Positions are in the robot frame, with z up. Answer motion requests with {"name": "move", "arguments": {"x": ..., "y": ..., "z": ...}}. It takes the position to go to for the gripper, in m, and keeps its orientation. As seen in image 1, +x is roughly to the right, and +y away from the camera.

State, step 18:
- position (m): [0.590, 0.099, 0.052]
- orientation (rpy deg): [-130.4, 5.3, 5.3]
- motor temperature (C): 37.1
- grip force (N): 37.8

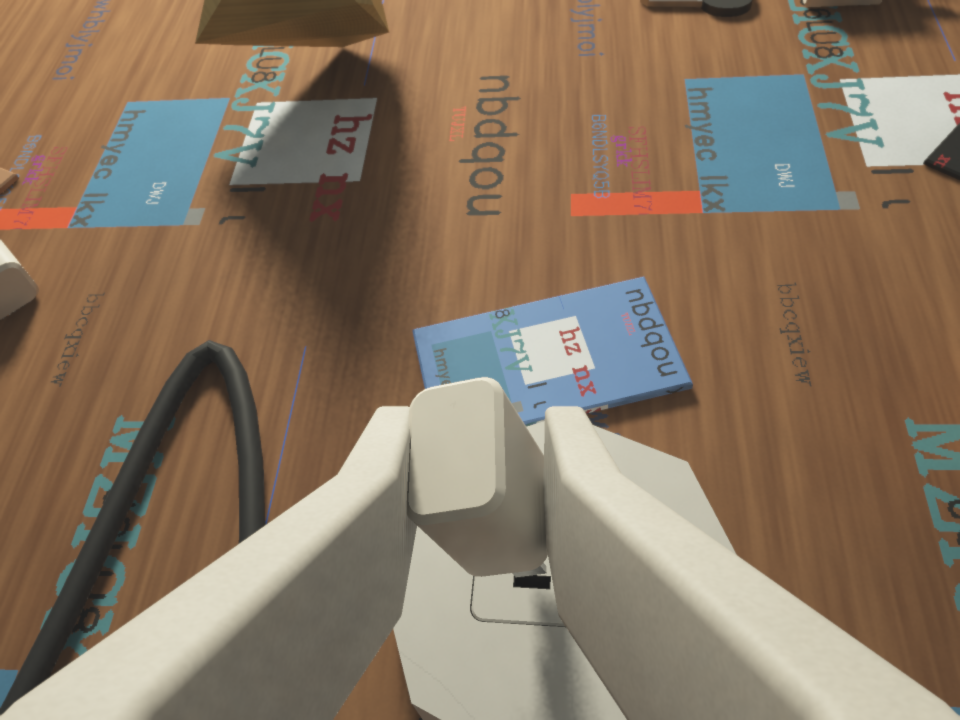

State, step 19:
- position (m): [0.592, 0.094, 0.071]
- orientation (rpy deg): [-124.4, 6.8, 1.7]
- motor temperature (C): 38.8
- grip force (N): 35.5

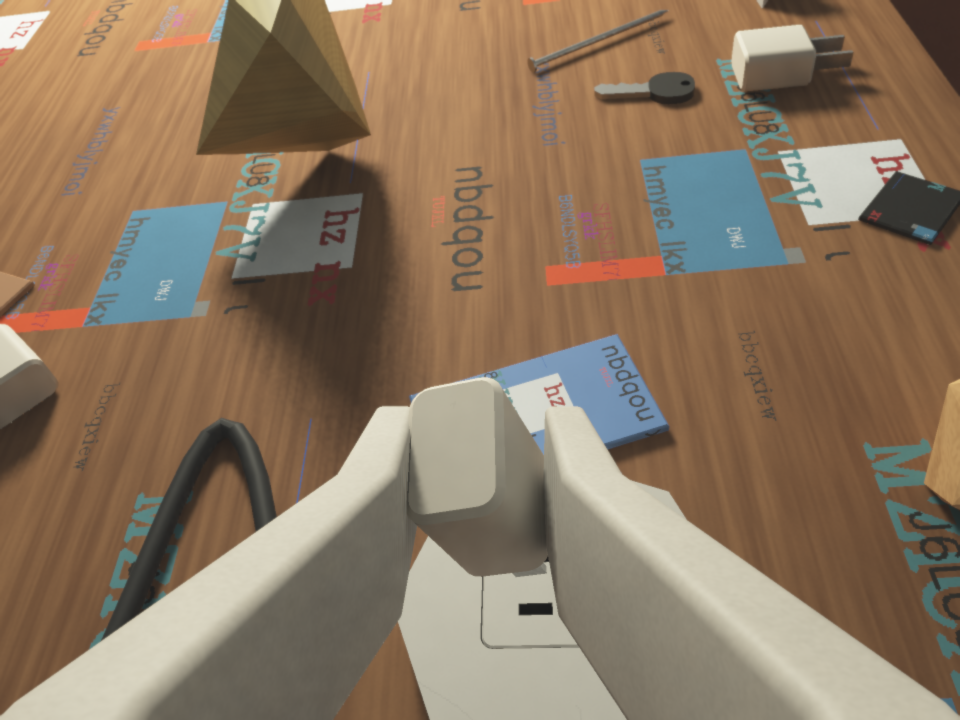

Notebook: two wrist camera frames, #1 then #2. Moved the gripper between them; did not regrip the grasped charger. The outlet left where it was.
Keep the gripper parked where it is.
{"name": "move", "arguments": {"x": 0.592, "y": 0.094, "z": 0.071}}

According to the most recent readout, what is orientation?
[-124.4, 6.8, 1.7]
